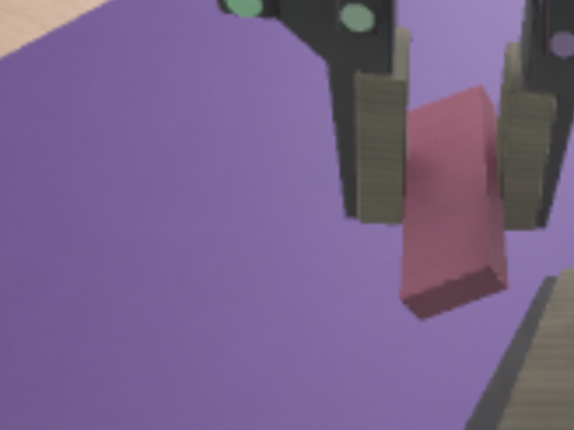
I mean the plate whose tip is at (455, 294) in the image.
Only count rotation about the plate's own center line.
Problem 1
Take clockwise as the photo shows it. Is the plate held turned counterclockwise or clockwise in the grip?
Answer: Counterclockwise
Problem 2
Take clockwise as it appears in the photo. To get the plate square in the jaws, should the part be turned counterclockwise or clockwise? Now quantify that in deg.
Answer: Clockwise, 32°
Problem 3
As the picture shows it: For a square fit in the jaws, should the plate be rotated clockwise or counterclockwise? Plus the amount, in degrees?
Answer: Clockwise, 32°
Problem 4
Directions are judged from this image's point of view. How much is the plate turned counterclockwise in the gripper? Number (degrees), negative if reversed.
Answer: +32
